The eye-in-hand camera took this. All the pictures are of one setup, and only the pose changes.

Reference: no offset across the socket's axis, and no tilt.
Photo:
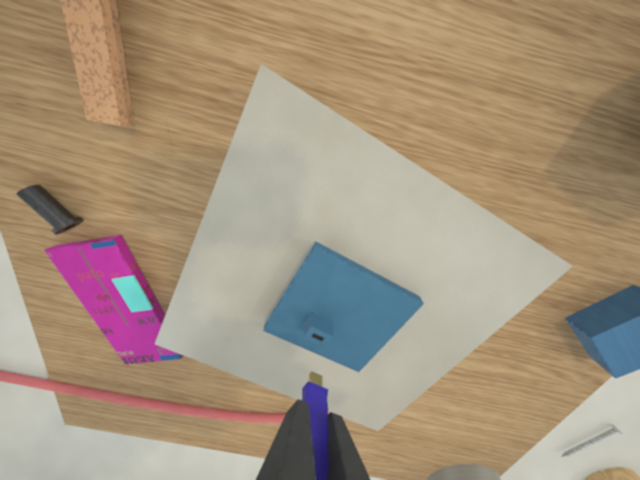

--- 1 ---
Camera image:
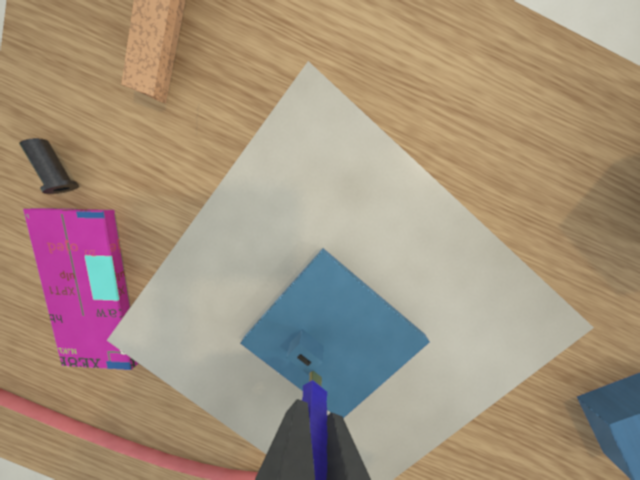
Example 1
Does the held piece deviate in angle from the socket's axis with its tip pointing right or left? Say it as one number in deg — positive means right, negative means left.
-3
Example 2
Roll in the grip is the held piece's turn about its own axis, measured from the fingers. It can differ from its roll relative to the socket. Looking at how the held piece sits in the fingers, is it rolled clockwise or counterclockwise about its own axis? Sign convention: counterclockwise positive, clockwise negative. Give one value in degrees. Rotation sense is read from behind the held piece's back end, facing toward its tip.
-19
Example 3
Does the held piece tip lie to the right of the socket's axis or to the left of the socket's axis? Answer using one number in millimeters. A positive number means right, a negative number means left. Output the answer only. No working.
5.1
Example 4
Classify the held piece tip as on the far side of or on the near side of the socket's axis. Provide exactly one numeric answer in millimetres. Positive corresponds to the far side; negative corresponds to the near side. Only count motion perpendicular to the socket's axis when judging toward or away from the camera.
5.1
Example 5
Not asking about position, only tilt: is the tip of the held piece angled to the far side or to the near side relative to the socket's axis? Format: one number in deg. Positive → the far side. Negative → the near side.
-11
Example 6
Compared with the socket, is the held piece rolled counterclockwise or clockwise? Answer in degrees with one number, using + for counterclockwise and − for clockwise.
-8
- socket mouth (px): (304, 359)
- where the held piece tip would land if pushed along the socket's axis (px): (316, 373)
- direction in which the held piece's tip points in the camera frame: [0.03, -0.41, 0.91]

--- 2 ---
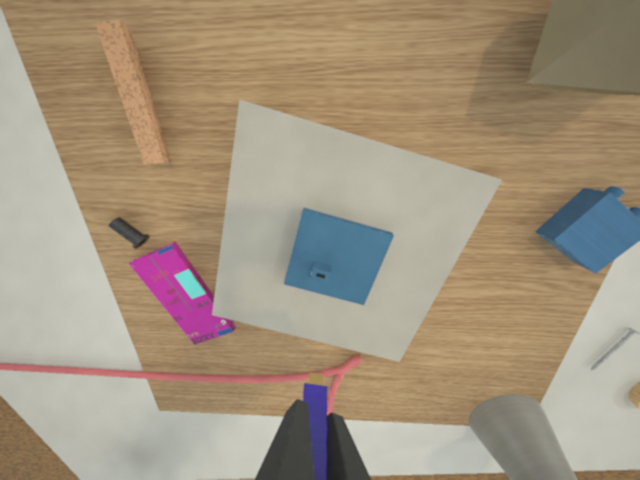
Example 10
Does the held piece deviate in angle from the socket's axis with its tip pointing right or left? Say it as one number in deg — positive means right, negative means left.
-1
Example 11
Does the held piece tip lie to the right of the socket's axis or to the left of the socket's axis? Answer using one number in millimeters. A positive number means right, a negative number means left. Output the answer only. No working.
1.4
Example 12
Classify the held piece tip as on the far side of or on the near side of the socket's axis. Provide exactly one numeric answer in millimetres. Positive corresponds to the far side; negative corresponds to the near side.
5.8
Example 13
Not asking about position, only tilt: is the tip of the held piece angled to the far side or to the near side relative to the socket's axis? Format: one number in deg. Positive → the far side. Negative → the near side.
-2
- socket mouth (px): (320, 275)
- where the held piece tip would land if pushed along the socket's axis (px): (322, 284)
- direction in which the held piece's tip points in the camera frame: [0.03, -0.41, 0.91]

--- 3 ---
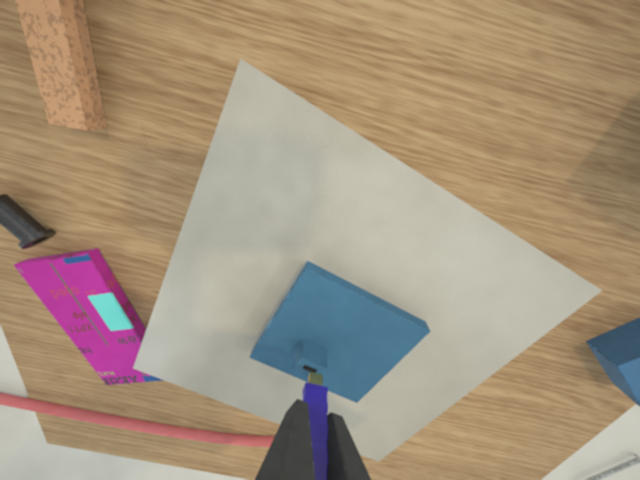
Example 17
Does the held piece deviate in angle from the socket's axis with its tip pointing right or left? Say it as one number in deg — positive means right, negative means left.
-1
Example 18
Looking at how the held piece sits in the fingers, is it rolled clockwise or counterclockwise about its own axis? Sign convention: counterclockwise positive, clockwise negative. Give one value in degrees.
13
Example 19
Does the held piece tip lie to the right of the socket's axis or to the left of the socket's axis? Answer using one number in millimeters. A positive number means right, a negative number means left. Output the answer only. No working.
2.6
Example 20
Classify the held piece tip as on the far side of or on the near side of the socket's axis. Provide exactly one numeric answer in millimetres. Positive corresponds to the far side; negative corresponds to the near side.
-1.9
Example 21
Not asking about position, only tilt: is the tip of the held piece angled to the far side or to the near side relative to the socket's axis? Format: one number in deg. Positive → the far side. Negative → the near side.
0
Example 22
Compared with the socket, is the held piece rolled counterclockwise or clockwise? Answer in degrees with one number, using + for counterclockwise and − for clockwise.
13
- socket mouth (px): (309, 369)
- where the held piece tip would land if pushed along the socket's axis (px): (316, 366)
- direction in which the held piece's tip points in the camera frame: [0.03, -0.41, 0.91]

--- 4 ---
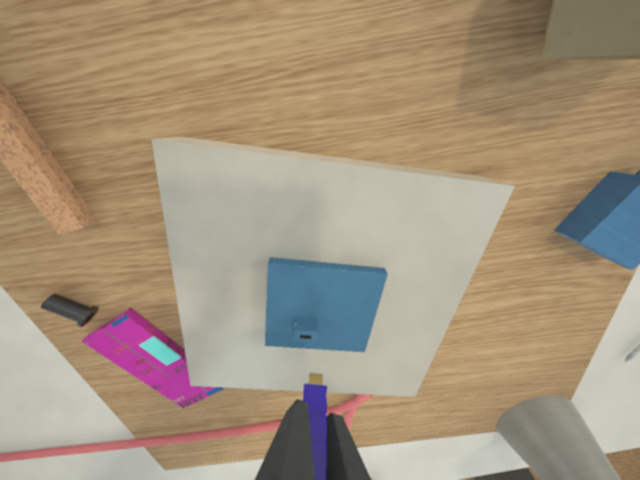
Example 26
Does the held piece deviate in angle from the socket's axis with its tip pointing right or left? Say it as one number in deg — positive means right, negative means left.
4
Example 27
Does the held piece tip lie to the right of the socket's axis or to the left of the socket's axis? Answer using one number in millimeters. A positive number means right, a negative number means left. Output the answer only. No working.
4.5
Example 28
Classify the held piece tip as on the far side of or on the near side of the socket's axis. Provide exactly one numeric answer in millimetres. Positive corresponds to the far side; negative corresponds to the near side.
-8.9
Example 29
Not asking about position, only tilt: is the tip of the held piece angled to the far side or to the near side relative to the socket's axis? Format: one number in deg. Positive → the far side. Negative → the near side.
1
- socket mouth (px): (305, 336)
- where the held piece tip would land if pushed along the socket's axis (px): (315, 323)
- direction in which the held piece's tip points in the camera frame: [0.03, -0.41, 0.91]

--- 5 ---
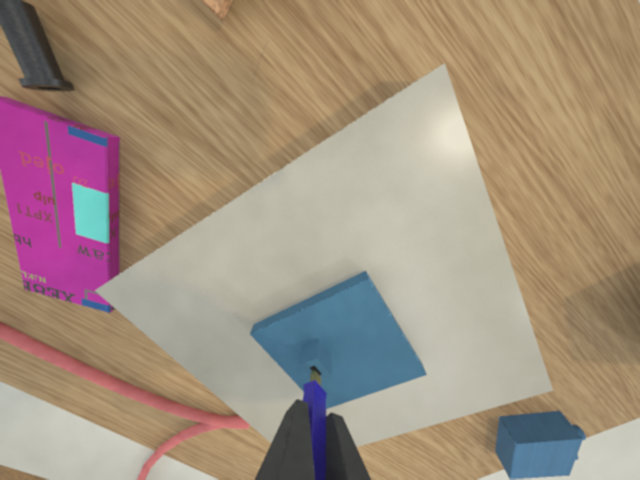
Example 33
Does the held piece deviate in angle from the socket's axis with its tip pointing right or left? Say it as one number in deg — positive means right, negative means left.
0
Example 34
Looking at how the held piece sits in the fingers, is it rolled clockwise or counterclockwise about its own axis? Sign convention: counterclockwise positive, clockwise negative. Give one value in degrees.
-29
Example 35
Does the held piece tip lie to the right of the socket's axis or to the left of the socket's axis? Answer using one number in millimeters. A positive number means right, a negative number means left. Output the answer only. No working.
0.2
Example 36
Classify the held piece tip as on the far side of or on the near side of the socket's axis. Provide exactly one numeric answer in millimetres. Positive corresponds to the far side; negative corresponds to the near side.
0.1
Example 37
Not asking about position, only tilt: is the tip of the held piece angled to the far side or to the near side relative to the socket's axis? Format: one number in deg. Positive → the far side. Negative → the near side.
0
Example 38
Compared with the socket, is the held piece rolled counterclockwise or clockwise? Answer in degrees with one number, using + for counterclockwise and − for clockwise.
0
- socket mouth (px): (315, 370)
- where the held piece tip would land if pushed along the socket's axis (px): (316, 371)
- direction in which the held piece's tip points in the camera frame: [0.03, -0.41, 0.91]

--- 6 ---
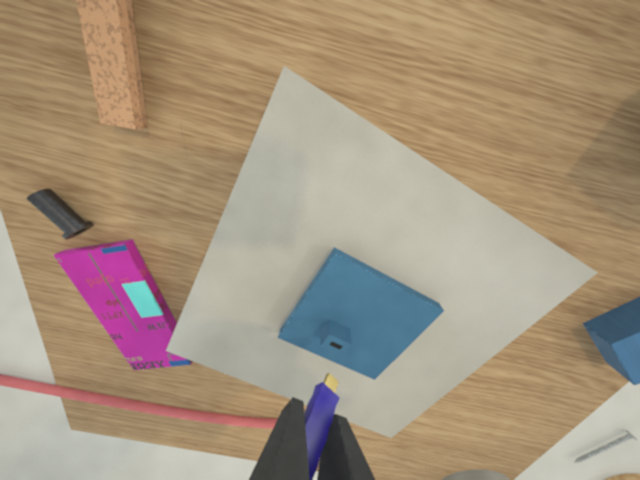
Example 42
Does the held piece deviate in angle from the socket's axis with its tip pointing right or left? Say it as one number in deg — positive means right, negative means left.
21
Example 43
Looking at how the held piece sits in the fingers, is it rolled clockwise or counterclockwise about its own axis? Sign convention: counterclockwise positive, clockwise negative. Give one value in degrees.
-7
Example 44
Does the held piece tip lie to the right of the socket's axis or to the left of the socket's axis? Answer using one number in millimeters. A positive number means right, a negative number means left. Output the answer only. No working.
-1.7
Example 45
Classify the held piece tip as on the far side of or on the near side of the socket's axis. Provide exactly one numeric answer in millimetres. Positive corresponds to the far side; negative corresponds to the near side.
-1.1
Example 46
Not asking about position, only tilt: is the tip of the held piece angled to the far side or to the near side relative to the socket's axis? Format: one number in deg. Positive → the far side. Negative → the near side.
-2
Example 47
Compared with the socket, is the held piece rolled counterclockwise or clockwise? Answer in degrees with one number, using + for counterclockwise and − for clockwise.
-8
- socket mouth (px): (336, 345)
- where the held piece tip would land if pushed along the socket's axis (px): (332, 343)
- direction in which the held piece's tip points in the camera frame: [0.38, -0.42, 0.82]

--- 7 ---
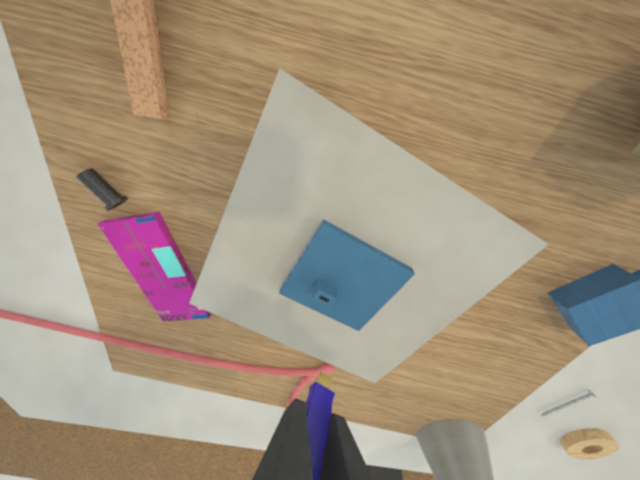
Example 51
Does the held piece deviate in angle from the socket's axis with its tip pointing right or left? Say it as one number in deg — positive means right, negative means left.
9
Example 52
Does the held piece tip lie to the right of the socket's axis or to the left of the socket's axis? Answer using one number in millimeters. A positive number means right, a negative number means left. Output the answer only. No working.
3.1
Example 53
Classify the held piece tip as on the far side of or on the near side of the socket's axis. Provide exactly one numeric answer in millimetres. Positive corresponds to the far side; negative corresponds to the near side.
-2.3
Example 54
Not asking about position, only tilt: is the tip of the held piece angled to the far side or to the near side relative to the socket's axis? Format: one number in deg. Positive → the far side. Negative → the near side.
2
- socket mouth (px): (324, 299)
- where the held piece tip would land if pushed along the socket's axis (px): (330, 296)
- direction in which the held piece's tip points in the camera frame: [0.23, -0.44, 0.87]
